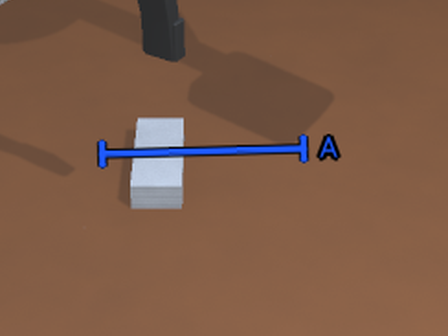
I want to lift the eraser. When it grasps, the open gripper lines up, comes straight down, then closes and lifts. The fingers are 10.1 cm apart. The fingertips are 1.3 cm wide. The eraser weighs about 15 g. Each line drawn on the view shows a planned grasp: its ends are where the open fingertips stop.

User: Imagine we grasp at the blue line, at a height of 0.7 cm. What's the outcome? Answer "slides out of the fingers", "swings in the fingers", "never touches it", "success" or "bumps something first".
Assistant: success
